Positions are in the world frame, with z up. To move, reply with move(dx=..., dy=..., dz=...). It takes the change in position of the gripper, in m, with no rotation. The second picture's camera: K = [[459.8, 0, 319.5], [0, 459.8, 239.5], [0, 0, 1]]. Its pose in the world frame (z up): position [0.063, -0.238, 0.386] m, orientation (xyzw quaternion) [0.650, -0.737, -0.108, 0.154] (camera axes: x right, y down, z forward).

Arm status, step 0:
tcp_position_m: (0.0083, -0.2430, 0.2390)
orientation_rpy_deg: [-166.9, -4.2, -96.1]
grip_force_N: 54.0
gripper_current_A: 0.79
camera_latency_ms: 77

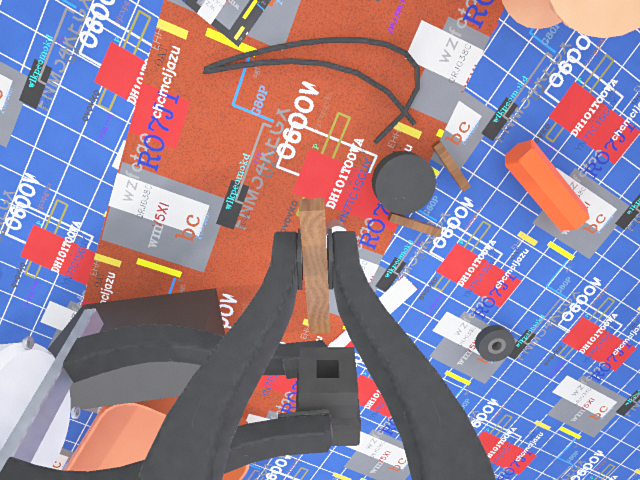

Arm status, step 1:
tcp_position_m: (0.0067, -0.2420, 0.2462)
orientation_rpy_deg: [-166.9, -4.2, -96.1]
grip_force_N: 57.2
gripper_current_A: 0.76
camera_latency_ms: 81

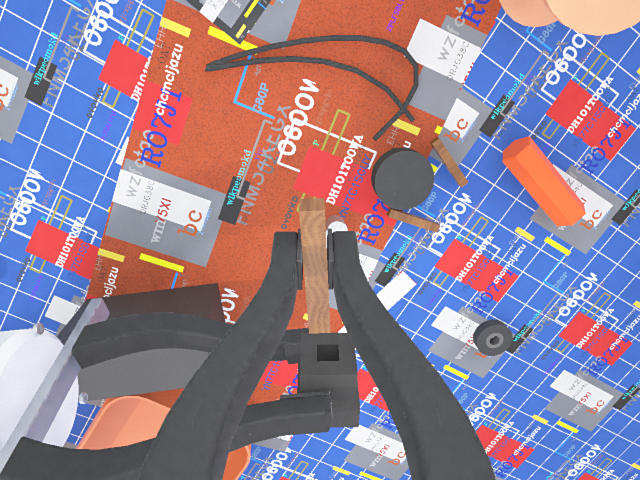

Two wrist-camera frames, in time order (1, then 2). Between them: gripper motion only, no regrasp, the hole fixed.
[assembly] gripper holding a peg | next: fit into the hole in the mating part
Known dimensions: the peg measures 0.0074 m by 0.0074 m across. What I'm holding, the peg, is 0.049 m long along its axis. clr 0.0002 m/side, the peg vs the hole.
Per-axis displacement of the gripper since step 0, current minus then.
(-0.0016, 0.0010, 0.0072)
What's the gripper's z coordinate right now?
0.2462 m
